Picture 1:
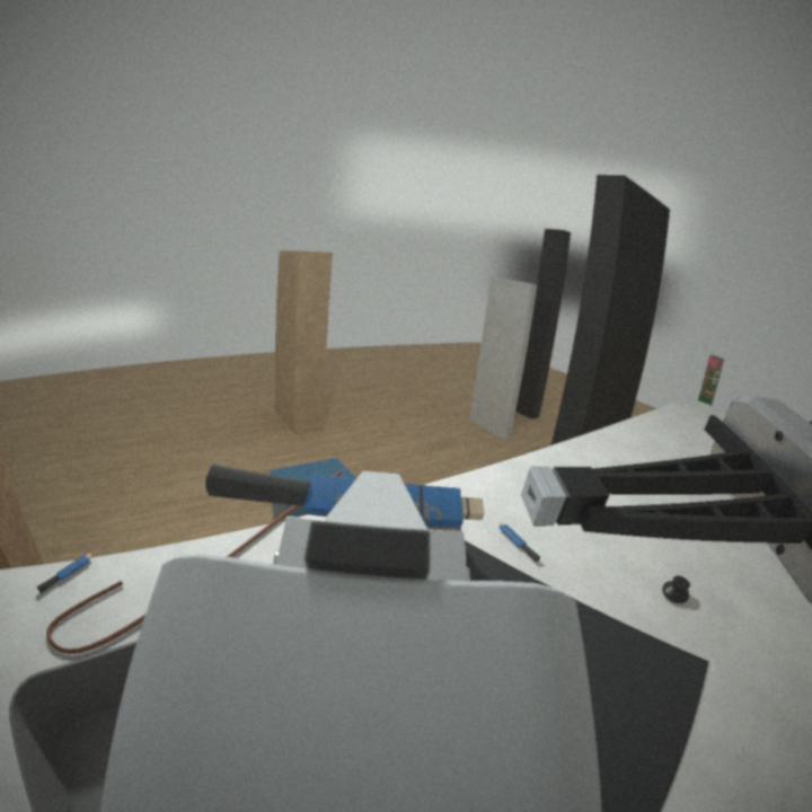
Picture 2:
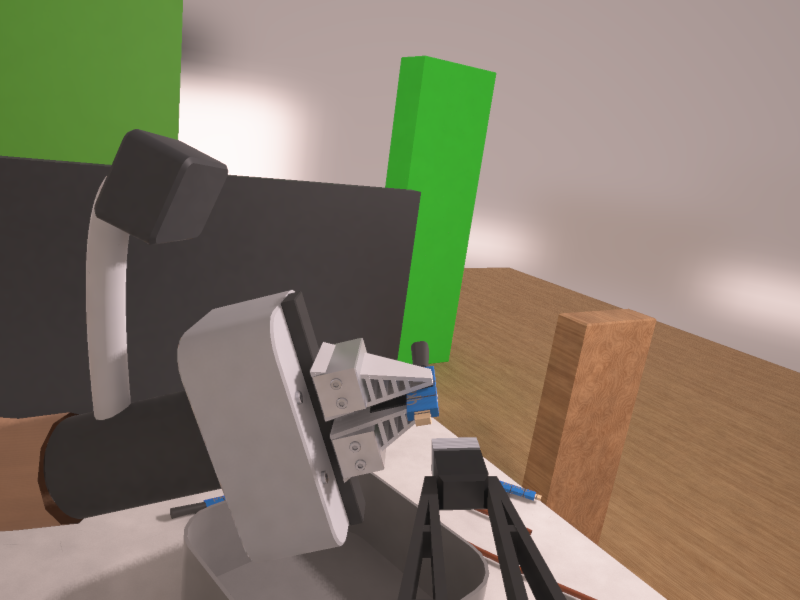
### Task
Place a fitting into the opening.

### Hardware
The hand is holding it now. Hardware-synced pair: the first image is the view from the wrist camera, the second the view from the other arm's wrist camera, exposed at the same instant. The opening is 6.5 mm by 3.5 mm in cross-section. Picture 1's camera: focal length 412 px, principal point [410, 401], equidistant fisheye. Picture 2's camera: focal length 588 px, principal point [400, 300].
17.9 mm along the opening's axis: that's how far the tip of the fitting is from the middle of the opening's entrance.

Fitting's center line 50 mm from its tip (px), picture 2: [420, 368]
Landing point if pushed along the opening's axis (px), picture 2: [427, 446]
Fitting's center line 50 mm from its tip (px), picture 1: [298, 492]

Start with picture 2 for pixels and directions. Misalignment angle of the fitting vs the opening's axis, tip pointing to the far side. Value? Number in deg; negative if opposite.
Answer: 0.1

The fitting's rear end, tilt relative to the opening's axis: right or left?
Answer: Right
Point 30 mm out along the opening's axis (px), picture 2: [443, 413]
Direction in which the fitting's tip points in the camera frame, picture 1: [0.99, 0.10, 0.05]
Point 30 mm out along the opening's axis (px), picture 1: [434, 494]

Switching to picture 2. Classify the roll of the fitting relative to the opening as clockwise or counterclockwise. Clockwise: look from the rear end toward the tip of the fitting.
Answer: Clockwise
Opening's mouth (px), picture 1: [531, 495]

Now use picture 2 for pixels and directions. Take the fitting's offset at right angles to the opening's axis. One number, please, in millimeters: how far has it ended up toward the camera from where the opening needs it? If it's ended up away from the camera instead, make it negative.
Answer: +4 mm

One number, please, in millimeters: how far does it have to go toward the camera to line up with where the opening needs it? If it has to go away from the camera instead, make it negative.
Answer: -4 mm
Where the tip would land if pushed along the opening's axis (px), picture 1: [542, 508]
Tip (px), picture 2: [423, 422]
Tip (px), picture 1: [482, 509]
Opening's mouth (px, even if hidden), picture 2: [453, 453]

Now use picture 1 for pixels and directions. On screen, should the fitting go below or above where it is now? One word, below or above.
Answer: above

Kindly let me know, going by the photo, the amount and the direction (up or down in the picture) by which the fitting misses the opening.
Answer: Down, 4 mm

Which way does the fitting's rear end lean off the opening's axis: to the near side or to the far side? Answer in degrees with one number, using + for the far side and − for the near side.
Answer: 1.9

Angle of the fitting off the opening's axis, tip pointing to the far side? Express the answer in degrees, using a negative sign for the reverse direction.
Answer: -1.9
